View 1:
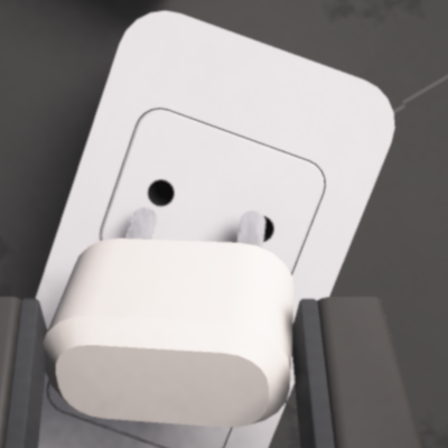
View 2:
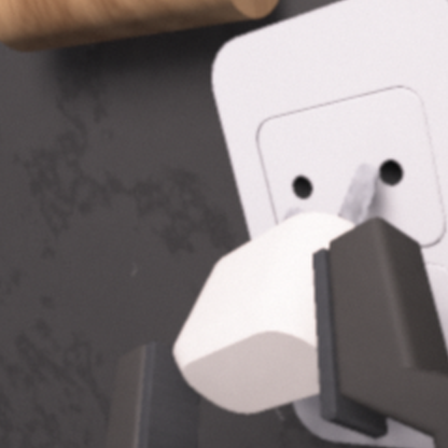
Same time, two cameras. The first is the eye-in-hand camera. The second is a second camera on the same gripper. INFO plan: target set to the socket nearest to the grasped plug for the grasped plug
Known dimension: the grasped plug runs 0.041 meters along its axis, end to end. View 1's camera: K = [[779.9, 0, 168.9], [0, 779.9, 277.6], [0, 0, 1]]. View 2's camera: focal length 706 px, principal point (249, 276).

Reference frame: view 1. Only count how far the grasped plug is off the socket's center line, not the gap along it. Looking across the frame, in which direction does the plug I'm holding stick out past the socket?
To the left.
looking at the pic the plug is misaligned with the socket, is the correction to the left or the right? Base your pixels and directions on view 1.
to the right
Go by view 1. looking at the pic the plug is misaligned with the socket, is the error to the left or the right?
to the left
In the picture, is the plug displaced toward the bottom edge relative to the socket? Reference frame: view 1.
Yes
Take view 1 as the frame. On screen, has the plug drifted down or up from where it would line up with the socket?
Down
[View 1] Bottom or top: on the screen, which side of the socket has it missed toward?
bottom
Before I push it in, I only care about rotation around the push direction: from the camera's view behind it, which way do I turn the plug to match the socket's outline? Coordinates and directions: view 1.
Clockwise
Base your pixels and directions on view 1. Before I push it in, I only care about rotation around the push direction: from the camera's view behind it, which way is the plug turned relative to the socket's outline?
Counterclockwise
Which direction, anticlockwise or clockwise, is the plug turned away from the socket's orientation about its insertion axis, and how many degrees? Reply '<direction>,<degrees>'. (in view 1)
anticlockwise,20
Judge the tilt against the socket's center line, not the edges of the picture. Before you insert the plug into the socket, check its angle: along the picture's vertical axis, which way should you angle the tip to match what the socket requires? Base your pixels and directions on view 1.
Down
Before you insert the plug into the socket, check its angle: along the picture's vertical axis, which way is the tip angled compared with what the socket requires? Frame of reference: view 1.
Up
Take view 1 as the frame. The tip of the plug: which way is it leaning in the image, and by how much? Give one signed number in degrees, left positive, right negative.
-6°
